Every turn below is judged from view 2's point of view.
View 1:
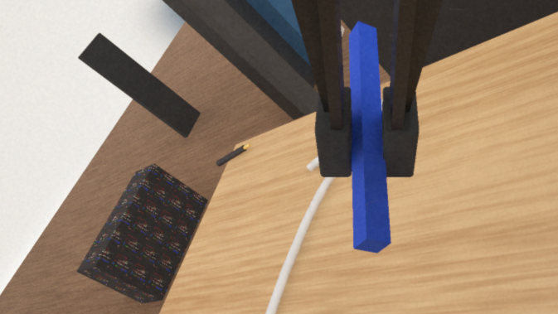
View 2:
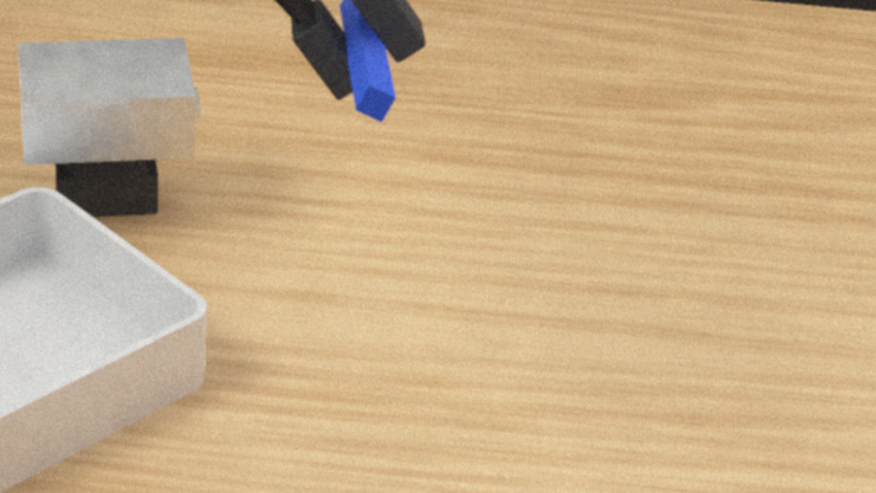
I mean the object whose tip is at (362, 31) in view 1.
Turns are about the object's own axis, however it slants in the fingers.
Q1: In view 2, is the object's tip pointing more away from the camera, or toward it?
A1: Toward
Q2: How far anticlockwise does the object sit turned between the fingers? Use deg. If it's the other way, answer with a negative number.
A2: 28.4
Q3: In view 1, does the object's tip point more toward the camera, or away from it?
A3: Away
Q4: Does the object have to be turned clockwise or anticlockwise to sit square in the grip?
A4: Clockwise
